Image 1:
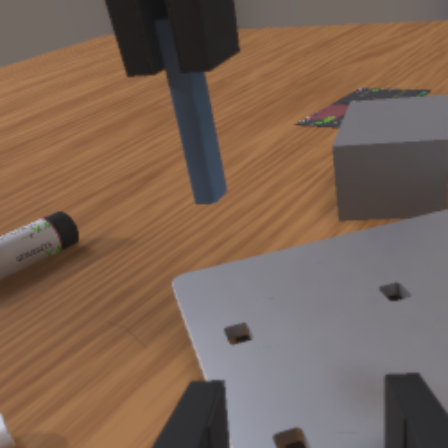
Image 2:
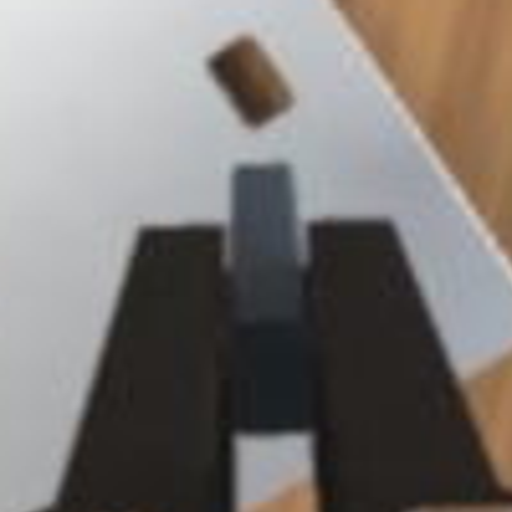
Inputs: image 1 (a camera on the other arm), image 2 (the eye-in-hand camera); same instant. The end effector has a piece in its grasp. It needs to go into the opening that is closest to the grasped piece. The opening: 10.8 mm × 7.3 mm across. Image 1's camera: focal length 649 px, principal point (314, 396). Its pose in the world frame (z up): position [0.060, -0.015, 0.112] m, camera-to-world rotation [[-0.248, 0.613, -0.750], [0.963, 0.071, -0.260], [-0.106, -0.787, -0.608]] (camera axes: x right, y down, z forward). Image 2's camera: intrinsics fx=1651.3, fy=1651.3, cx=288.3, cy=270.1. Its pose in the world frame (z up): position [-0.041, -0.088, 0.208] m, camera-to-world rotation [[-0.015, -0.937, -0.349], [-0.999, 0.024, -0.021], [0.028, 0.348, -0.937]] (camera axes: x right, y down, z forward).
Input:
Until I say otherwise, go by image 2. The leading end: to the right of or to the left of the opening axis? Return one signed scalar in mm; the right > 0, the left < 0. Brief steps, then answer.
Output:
Leading end at (263, 209), opening at (250, 82)
Gap along the axis ≈ 40.3 mm
Pushed straight in, it lands at (259, 106)
Its miss has a component of 9.0 px to the right
Scale that way ≈ 8.21 px/mm
Offset = 9.0 / 8.21 = 1.1 mm
Answer: +1.1

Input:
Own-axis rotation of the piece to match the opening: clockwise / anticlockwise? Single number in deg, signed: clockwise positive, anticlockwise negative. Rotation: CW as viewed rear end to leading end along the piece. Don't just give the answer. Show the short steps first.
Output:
Across its leading end, its midline runs from (233, 210) to (294, 208)
Matched to the opening, that would run from (238, 225) to (289, 192)
So it's rolled about 32° clockwise
Answer: -32

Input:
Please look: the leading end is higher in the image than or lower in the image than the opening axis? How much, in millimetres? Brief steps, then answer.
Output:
Leading end at (263, 209), opening at (250, 82)
Gap along the axis ≈ 40.3 mm
Pushed straight in, it lands at (259, 106)
Its miss has a component of 23.5 px toward the bottom of the picture
Scale that way ≈ 8.0 px/mm
Offset = 23.5 / 8.0 = 2.9 mm
Answer: 2.9 mm lower

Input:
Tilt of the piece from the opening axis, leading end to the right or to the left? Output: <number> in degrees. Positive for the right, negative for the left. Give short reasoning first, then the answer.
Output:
Leading end at (263, 209)
30 mm back along its center line: (269, 323)
If it were straight, that would be at (269, 323)
The difference has a component of 0.0 px to the left
At about 12.16 px/mm, that's 0.0 / 12.16 = 0.0 mm
Its rear end leans asin(0.0 / 30) = 0° that way
Answer: 0
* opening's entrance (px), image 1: (238, 333)
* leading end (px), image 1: (211, 196)
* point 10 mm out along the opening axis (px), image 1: (232, 303)
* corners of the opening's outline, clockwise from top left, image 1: (222, 328), (246, 321), (255, 339), (230, 345)
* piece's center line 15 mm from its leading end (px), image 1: (199, 137)
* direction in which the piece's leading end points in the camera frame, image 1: [0.11, 0.79, 0.61]
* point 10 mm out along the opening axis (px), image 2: (250, 103)
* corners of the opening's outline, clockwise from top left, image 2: (199, 63), (249, 29), (300, 101), (250, 134)
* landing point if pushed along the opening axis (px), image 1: (238, 328)
